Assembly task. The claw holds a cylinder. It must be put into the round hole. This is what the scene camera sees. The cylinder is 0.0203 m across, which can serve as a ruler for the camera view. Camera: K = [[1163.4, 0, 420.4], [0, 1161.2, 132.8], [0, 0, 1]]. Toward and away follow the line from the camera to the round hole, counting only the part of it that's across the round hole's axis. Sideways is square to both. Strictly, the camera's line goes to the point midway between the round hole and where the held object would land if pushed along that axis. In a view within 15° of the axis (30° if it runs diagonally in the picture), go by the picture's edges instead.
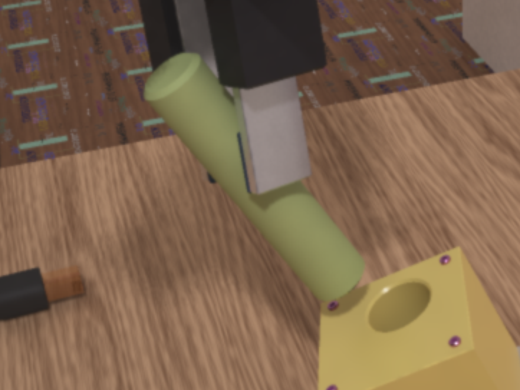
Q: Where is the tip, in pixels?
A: (341,280)
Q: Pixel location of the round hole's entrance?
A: (397,304)
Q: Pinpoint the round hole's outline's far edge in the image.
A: (387,288)
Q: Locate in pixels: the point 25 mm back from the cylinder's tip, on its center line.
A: (300,231)
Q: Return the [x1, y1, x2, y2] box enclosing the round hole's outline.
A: [367, 280, 429, 330]
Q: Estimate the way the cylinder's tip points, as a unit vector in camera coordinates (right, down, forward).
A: [0.49, 0.70, 0.52]
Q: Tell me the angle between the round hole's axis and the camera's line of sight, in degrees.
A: 55
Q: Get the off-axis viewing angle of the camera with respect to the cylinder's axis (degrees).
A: 56
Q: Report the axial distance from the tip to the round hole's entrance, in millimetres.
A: 13.0
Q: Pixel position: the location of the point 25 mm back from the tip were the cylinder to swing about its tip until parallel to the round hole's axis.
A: (306,225)
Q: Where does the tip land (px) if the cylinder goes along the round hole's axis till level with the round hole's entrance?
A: (358,307)
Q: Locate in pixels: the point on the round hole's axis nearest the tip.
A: (380,277)
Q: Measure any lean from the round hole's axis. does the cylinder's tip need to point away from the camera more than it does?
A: no
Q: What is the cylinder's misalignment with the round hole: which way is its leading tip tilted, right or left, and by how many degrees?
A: Right, 6 degrees
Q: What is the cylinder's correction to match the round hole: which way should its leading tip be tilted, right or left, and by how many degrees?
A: Left, 6 degrees
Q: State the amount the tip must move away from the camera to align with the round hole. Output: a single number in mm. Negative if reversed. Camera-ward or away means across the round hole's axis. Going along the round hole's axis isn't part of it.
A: -11.4
